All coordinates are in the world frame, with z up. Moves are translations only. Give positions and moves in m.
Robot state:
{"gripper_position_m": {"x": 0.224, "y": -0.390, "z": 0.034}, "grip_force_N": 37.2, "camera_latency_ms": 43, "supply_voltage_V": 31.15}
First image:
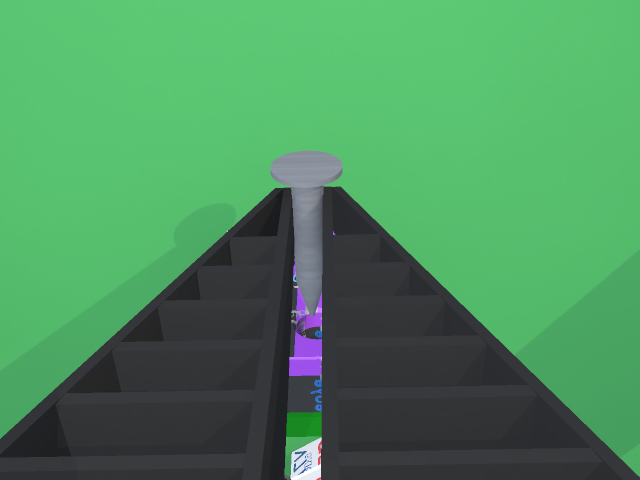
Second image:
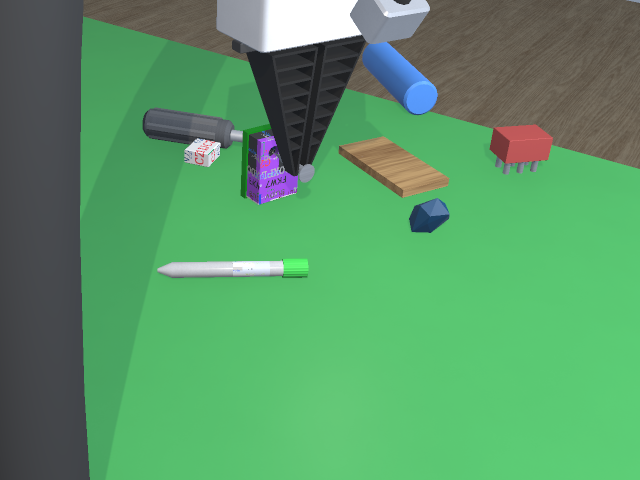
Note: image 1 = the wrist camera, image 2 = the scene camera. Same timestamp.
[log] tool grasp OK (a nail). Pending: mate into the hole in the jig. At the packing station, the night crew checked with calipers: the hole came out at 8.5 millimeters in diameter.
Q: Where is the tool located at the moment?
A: {"x": 0.224, "y": -0.390, "z": 0.034}
